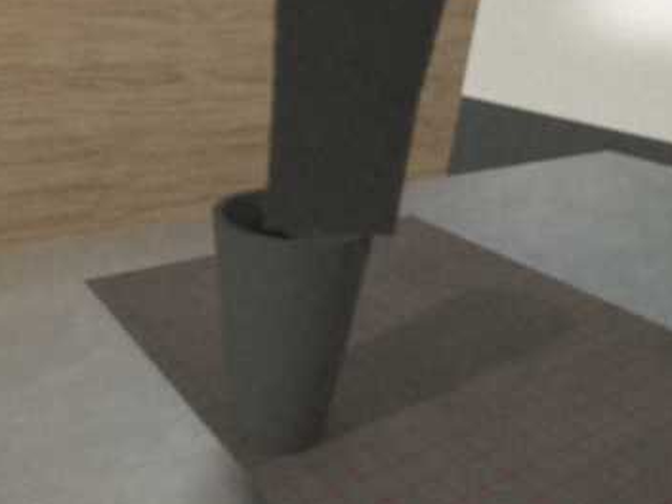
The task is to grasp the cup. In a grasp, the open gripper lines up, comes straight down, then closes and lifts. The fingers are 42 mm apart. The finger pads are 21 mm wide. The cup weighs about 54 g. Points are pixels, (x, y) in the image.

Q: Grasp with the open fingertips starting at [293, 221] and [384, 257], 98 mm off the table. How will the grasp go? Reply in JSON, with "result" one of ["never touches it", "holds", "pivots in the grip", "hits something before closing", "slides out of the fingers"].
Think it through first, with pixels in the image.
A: Way in: clear.
The fingers overlap it by 3 mm from their tips.
Width at the pads: 5 mm
Once gripped, the pads press on it about 5° from head-on.
Weight: about 54 g
Center of mass: [284, 330], 28 mm horizontally from the middle of where it's gripped
The pads can hold that.
Answer: {"result": "holds"}
